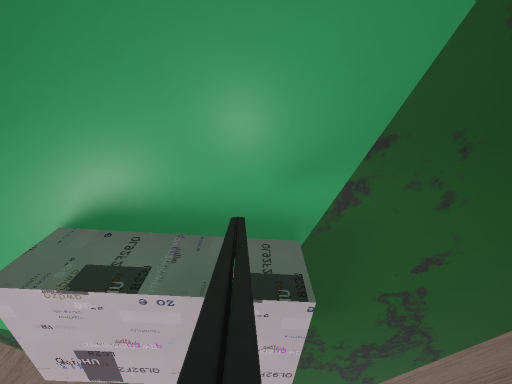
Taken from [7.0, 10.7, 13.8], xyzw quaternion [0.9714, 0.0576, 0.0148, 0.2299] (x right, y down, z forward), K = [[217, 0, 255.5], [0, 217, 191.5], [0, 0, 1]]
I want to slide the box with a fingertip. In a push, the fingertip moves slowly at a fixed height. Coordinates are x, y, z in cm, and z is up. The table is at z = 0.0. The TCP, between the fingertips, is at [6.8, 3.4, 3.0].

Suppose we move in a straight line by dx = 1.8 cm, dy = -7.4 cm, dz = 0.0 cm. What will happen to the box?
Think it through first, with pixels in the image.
The push goes from [238, 220] to [253, 304].
In the image, it goes mostly down.
The center of mass is at [175, 308]. Projected to the push's height, it's at [174, 312].
The push's line passes right of the center of mass.
Pushing down, right of the center of mass, turns it clockwise.
Answer: It slides, and turns clockwise by about 25° (seen from above).

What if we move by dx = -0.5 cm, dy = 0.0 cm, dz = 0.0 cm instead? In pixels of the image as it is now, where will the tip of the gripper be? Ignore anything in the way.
[229, 219]

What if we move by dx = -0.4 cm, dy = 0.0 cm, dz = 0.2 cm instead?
[231, 221]

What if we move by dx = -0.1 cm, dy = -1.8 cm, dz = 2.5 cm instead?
[230, 276]

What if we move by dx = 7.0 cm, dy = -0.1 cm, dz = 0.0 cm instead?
[352, 232]

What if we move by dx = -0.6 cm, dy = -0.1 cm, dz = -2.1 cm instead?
[232, 203]

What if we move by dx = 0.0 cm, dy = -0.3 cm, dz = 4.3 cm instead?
[230, 285]

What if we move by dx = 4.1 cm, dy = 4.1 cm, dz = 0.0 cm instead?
[323, 163]
